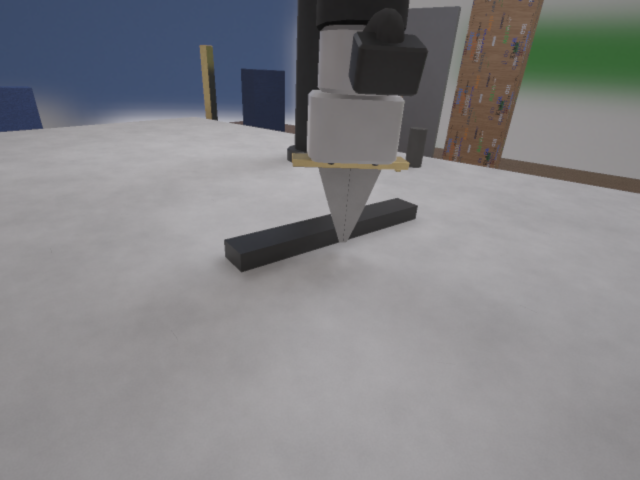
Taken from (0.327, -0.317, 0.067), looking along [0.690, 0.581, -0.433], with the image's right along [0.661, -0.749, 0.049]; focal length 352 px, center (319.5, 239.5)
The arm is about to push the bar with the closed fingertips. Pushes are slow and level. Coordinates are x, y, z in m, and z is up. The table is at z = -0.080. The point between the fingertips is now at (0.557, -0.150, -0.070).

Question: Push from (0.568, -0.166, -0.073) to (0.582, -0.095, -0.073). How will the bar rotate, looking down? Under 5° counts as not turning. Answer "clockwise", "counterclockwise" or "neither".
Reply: clockwise
